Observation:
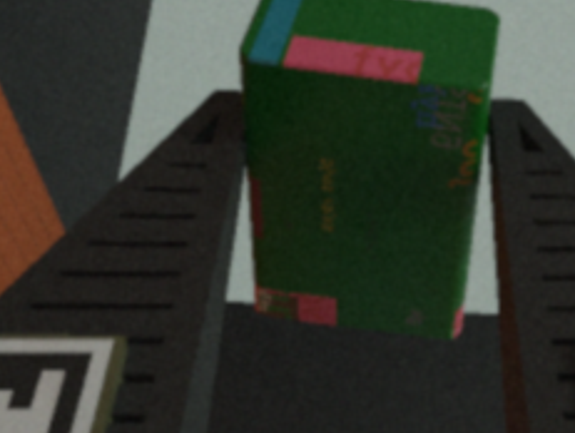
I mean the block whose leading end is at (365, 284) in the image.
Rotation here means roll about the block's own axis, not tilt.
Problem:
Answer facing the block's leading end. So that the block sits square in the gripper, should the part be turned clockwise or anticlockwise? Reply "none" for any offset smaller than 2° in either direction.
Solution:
Clockwise
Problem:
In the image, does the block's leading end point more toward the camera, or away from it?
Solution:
Away
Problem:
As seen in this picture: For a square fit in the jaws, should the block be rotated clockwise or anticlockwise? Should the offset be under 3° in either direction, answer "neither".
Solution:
Anticlockwise
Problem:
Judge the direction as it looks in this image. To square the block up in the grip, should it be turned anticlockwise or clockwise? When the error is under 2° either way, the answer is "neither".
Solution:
Anticlockwise
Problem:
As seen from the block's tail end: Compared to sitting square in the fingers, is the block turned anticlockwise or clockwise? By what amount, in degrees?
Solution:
Clockwise, 9°
